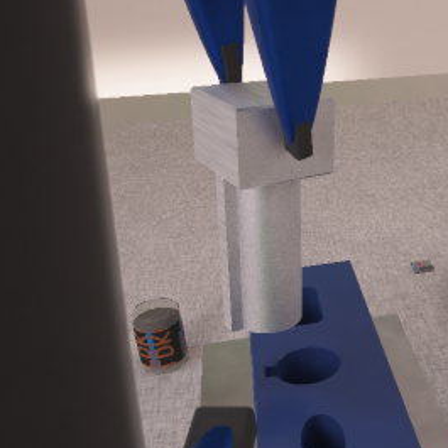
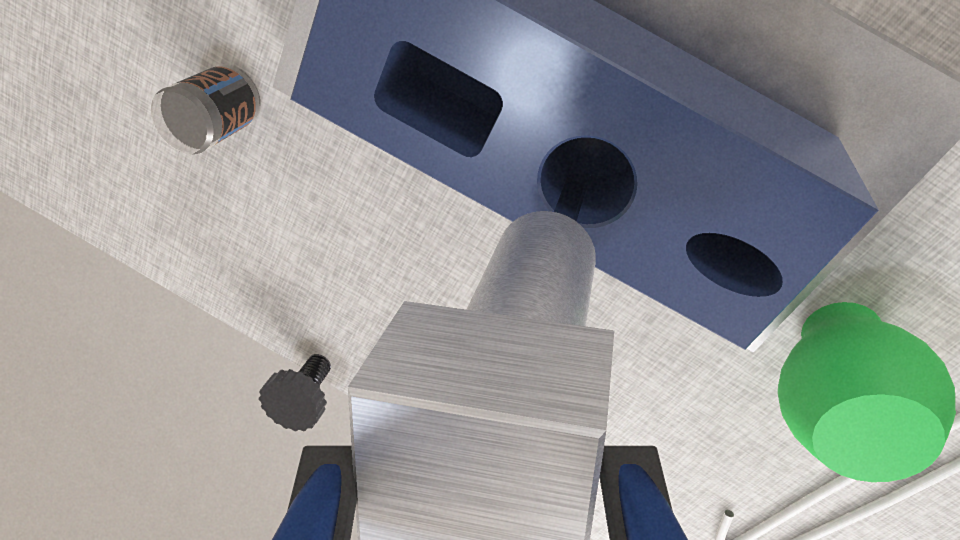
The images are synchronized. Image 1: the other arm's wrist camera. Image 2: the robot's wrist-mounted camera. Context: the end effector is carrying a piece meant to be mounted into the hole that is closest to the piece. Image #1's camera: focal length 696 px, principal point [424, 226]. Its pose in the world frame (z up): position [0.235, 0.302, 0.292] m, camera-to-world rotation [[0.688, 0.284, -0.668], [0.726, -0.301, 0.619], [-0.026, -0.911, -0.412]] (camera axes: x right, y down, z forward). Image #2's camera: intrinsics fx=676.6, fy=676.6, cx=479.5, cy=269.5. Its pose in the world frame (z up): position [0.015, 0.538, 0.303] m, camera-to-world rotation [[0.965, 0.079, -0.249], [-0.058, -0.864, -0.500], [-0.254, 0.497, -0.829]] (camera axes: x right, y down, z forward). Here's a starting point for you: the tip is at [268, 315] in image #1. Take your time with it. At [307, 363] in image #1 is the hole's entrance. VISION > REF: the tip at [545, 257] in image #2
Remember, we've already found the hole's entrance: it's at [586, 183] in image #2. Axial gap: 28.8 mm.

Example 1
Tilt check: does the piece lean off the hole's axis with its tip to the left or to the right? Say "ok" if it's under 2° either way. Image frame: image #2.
ok
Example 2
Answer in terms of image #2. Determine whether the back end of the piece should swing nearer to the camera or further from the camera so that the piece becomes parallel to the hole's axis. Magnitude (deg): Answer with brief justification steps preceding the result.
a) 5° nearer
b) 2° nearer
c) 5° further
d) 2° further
If it were straight, the piece would be seen about 31° from end-on
It's seen about 26° from end-on
Its back end leans 31 - 26 = 5° nearer to the camera, so its tip points further from the camera
Answer: c
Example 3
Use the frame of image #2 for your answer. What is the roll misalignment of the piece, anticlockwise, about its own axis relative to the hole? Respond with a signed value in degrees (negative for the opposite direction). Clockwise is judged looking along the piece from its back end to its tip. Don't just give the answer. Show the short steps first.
Across its tip, its midline runs from [498, 251] to [595, 263]
Matched to the hole, that would run from [503, 233] to [588, 280]
So it's rolled about 24° anticlockwise
Answer: 24
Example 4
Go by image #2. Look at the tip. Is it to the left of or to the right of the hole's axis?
Left
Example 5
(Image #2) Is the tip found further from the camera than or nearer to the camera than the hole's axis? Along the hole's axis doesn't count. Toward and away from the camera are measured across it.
Further
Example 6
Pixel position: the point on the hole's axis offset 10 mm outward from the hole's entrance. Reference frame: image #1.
[305, 346]
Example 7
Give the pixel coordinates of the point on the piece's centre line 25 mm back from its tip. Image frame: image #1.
[267, 267]
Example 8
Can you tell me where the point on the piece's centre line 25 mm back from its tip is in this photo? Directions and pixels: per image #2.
[534, 295]
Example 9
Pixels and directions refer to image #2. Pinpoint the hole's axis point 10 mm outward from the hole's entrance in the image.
[582, 195]
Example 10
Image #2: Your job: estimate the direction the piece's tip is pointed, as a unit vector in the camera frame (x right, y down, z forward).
[0.21, -0.43, 0.88]
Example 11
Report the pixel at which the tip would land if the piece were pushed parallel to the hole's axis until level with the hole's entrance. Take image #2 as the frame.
[560, 216]
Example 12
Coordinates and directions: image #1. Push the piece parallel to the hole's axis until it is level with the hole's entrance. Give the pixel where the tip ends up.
[275, 367]
